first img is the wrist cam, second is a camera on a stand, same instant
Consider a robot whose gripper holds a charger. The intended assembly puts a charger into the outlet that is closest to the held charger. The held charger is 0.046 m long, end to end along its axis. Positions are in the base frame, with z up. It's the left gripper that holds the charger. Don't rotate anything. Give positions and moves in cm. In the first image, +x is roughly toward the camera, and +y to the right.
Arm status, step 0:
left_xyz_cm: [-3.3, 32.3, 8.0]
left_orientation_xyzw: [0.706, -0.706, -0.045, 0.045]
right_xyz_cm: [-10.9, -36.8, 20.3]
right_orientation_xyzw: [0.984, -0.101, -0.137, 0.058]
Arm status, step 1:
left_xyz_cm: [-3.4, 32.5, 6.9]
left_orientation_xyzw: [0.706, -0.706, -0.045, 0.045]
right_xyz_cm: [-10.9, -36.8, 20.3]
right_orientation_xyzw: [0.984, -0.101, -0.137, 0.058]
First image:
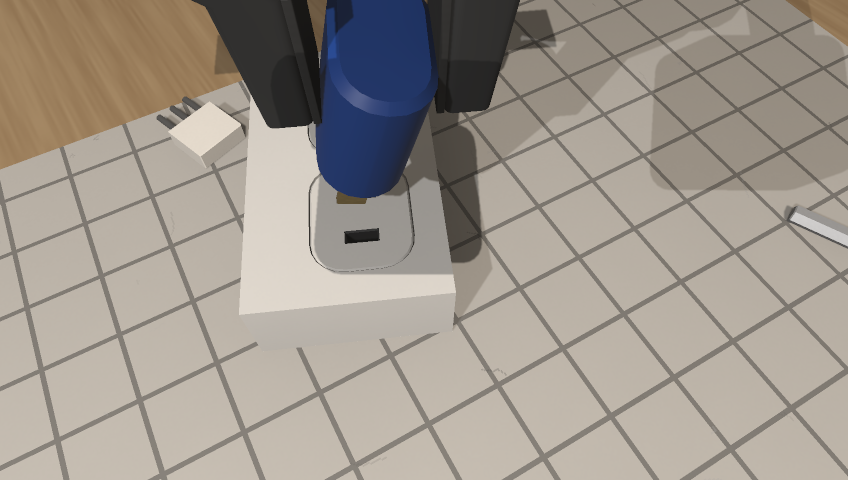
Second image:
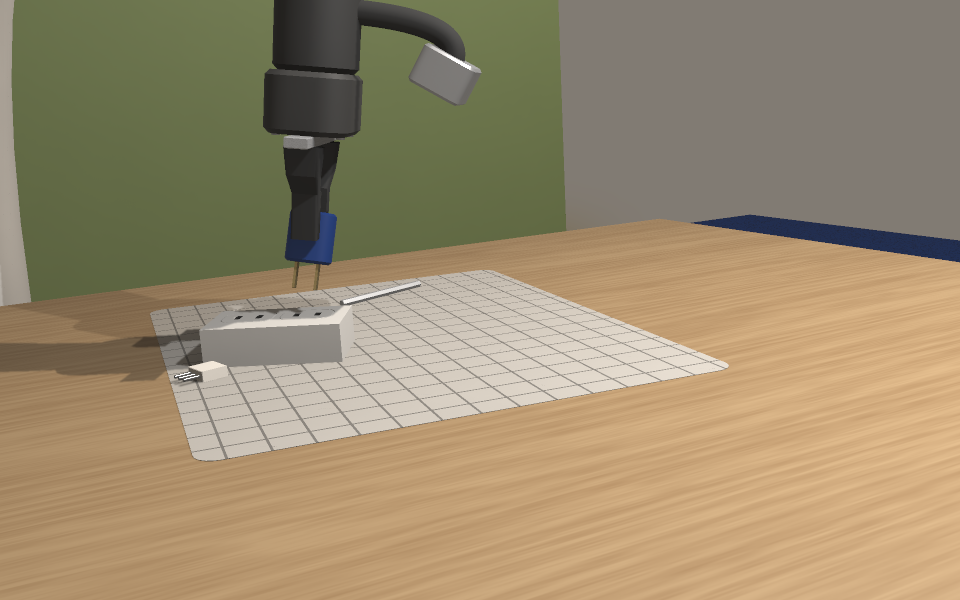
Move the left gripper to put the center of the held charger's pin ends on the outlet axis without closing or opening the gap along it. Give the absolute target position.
[-3.4, 32.6, 6.9]

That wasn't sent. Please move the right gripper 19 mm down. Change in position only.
[0.0, 0.0, -1.9]

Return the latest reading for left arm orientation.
[0.706, -0.706, -0.045, 0.045]
